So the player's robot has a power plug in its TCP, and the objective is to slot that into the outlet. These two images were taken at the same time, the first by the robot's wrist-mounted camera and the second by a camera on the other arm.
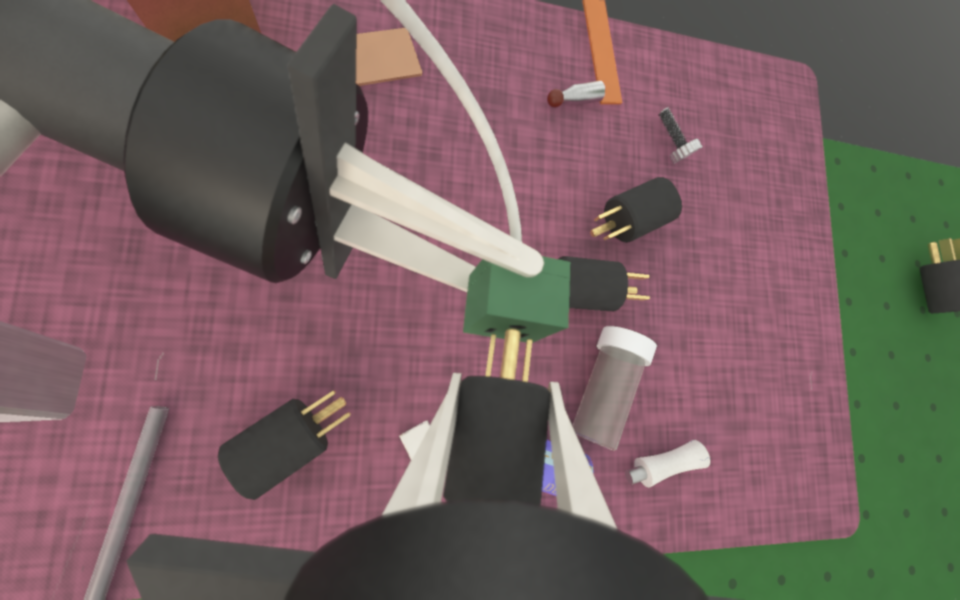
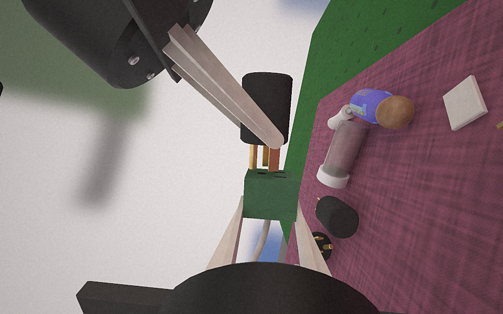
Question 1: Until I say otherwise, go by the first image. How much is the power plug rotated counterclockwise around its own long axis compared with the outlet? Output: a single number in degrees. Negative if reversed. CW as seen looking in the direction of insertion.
18
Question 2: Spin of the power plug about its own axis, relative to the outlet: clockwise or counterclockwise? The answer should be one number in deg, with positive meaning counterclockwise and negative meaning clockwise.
18
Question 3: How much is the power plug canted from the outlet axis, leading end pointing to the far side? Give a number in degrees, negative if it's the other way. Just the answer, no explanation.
1
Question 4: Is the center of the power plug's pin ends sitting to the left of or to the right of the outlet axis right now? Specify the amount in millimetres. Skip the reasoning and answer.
Right, 0.3 mm
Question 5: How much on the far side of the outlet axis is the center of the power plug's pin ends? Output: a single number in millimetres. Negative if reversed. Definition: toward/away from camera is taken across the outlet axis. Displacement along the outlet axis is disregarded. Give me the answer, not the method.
-6.4
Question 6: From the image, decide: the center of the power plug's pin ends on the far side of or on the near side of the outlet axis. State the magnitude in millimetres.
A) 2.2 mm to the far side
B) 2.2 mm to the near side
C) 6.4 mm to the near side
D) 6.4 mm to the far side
C
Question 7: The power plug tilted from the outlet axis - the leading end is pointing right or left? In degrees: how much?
Right, 3°
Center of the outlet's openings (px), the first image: (511, 330)
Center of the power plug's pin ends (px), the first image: (512, 335)
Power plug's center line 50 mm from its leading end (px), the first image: (492, 493)
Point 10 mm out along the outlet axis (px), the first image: (509, 357)
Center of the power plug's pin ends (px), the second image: (261, 168)
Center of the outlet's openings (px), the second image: (271, 173)
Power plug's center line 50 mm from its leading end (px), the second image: (266, 84)
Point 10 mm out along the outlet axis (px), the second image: (272, 158)
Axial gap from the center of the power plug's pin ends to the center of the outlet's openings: 3.2 mm
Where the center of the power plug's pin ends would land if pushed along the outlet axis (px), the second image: (261, 173)
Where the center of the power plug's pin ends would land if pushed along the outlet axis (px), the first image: (512, 326)
